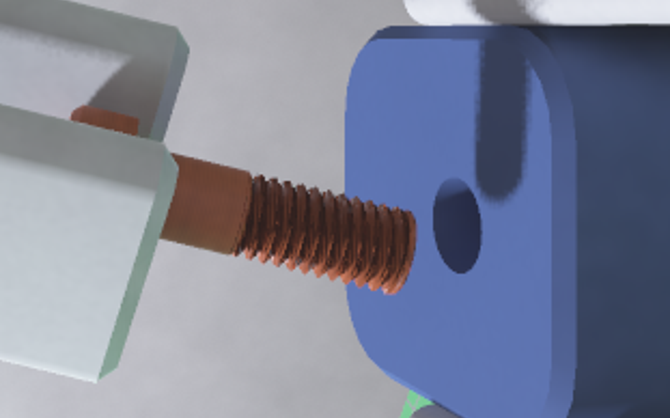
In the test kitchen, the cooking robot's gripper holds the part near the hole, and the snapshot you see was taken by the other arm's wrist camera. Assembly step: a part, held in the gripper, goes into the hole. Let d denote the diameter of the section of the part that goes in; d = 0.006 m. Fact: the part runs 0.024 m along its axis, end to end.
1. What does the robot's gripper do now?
Swing the part's back end 15.7° down in the image and 10.2° closer to the camera, pivoting on its tip. Move the part 2 mm up in the image and 3 mm farther from the camera. Then push it straight in.
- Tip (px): (402, 252)
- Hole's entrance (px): (456, 225)
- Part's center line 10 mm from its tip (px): (259, 218)
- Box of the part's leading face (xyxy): [387, 210, 417, 294]
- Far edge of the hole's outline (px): (432, 226)
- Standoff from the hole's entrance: 6 mm
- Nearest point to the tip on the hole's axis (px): (379, 228)
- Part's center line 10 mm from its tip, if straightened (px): (263, 259)
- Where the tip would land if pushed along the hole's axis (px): (481, 249)
